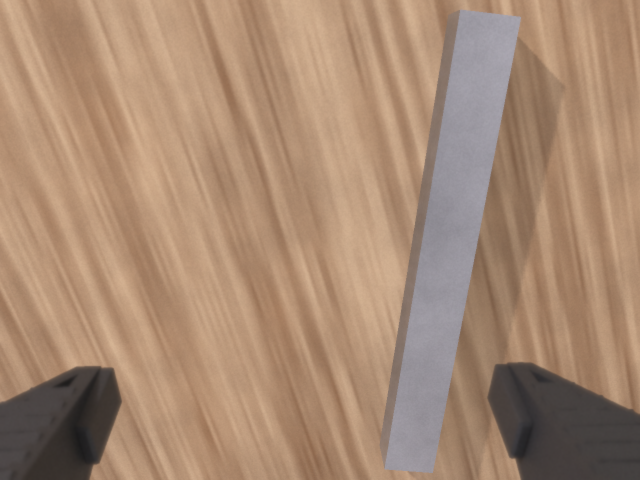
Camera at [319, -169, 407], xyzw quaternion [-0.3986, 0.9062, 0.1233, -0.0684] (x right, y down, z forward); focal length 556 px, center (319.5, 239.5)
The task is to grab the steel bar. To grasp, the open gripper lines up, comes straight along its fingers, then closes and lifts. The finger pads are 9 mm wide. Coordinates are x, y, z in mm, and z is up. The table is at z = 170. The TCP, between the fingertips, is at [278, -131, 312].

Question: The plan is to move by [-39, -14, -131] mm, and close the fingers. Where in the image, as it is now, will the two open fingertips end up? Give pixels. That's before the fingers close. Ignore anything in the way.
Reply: [309, 262] and [474, 262]

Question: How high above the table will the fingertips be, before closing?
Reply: 12 mm

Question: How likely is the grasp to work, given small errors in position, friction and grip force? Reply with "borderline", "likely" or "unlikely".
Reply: likely
